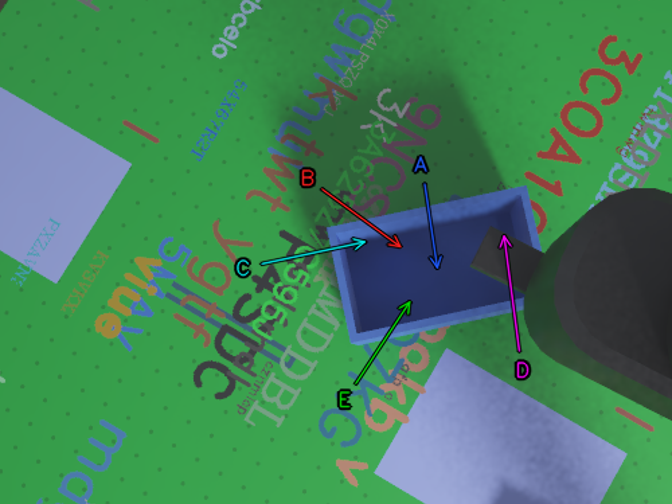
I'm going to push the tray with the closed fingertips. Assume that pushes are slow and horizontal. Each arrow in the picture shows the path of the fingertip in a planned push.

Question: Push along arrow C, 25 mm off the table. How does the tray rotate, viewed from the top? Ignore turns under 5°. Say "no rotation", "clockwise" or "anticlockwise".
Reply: clockwise
